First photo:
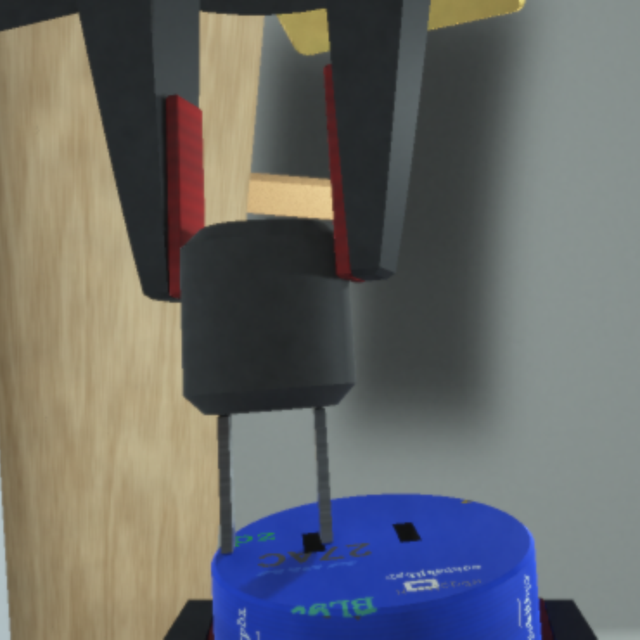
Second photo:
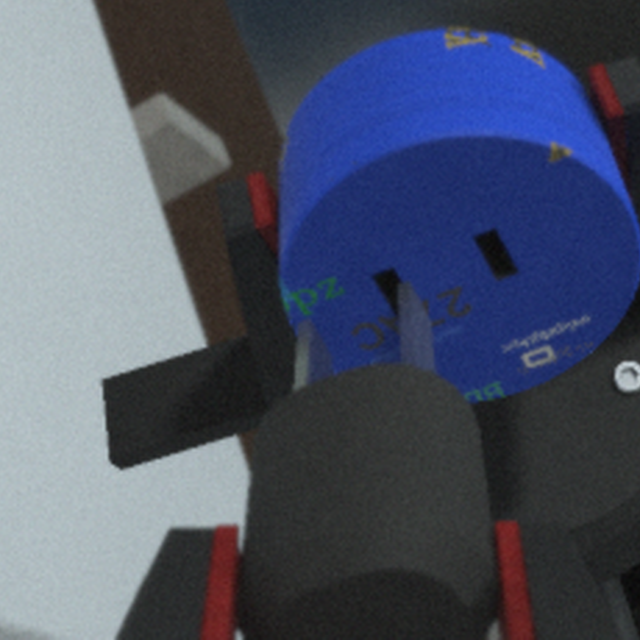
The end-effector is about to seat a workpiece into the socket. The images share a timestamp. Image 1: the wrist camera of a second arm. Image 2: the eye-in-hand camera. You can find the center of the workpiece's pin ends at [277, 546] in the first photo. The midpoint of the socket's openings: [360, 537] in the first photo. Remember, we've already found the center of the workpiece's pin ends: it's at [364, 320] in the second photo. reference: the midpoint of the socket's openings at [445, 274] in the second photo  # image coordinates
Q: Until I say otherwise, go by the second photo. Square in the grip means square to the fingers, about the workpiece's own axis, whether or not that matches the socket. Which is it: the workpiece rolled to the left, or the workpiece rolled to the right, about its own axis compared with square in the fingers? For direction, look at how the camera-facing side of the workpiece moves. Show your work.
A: Across its tip, its midline runs from [310, 340] to [420, 299]
Square in the fingers, that would run from [304, 320] to [425, 319]
So it's rolled about 24° to the left
=> Left

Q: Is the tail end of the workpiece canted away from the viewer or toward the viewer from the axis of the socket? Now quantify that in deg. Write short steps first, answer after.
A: If it were straight, the workpiece would be seen about 45° from end-on
It's seen about 38° from end-on
Its tail end leans 45 - 38 = 7° toward the viewer, so its tip points away from the viewer
=> Toward, 7°

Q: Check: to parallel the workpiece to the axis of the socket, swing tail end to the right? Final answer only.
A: Yes

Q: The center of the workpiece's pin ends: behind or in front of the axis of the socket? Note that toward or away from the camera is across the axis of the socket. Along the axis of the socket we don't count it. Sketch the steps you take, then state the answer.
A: The second photo: tip at [364, 320], socket at [445, 274]
The first photo: tip at [277, 546], socket at [360, 537]
Let g be the gap along the axis, d the offset away from the second photo's camera, and s the offset to the right in the second photo
s ≈ -10.0 mm
In the second photo it looks 3.7 mm out along the axis: 0.69 g + 0.72 d + 0.04 s = 3.7
In the first photo it looks -0.3 mm out along the axis: 0.95 g - 0.31 d - 0.07 s = -0.3
Solving: g = 0.6 mm, d = 5.1 mm
=> Behind

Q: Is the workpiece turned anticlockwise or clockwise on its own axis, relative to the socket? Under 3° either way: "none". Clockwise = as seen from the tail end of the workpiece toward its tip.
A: none
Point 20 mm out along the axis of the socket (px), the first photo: [351, 388]
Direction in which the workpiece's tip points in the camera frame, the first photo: [0.07, 0.98, -0.20]
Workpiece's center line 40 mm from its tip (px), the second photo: [367, 611]
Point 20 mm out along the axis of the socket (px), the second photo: [468, 412]
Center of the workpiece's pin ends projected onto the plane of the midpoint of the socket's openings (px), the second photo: [364, 316]
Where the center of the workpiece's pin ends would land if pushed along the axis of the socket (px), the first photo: [278, 550]

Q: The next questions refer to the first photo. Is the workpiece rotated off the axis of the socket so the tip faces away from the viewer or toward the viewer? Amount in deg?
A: Toward, 8°

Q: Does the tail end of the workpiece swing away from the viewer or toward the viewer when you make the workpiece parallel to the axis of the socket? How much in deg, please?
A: Toward, 8°
